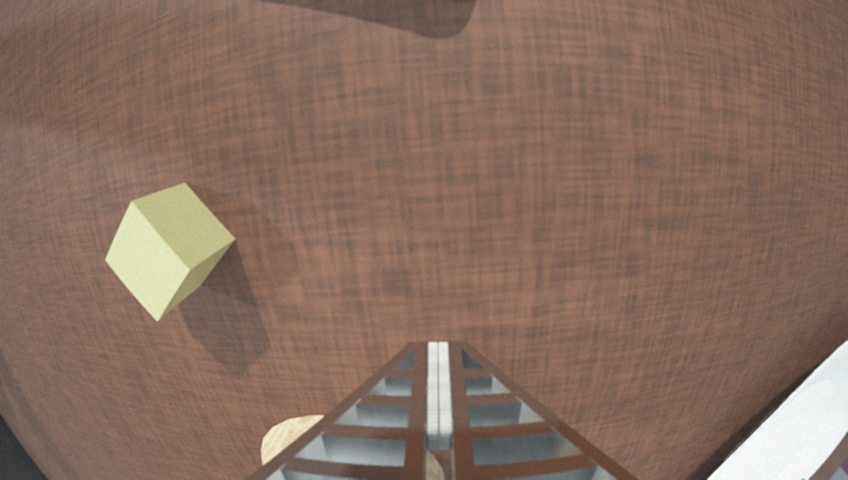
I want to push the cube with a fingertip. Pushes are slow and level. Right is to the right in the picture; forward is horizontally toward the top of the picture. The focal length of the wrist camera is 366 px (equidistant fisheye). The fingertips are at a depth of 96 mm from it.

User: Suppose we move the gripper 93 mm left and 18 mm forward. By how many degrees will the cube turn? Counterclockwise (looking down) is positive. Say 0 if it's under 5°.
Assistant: -42

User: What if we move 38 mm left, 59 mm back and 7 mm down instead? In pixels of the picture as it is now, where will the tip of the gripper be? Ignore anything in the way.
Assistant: (337, 455)

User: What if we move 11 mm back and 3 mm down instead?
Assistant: (437, 375)

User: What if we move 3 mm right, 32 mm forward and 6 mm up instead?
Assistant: (456, 245)
